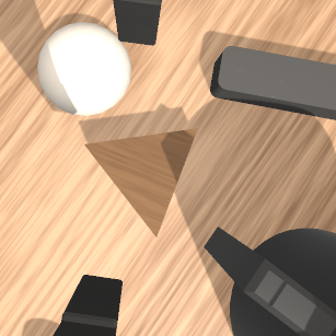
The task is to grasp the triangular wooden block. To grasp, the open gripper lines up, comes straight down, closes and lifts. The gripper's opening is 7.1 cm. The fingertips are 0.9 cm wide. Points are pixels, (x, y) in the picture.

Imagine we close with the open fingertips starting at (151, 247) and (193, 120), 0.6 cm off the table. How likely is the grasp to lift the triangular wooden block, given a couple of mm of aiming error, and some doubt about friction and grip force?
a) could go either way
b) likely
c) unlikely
b
